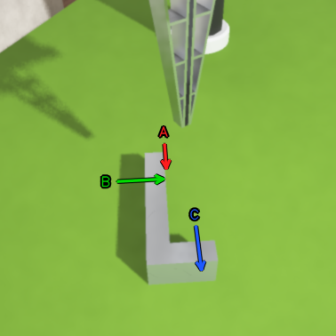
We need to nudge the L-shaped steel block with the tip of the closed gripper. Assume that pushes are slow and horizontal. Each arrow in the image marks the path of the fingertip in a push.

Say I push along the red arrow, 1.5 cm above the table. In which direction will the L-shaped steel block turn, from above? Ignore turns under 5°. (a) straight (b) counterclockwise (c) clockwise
a
